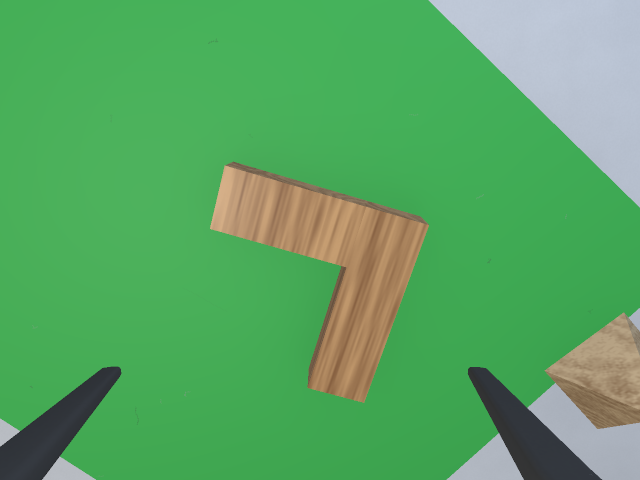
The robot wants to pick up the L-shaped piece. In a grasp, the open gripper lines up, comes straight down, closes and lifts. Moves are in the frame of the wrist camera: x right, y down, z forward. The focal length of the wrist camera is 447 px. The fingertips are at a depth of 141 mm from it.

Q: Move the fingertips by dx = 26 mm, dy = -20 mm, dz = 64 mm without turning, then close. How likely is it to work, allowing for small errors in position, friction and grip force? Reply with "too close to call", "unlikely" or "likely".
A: too close to call
